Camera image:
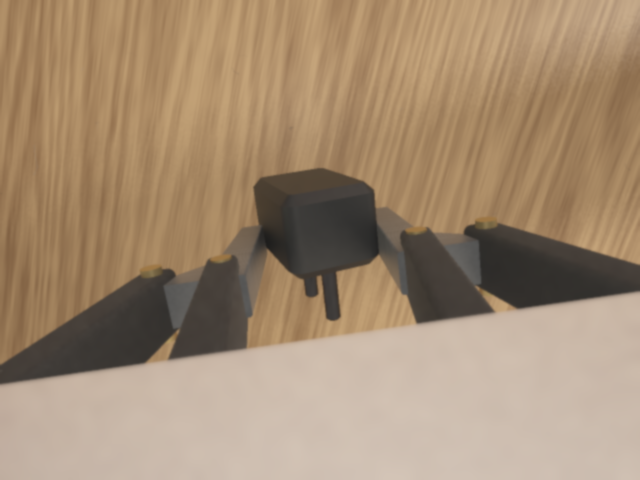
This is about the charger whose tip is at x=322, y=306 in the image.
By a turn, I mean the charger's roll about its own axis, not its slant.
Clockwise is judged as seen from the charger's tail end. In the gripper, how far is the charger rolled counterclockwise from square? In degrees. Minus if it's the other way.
17

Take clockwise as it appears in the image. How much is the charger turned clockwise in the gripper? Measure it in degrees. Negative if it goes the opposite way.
-17

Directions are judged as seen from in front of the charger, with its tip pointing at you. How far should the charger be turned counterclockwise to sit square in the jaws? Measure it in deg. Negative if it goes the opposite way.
17

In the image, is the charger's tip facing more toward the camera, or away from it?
Away
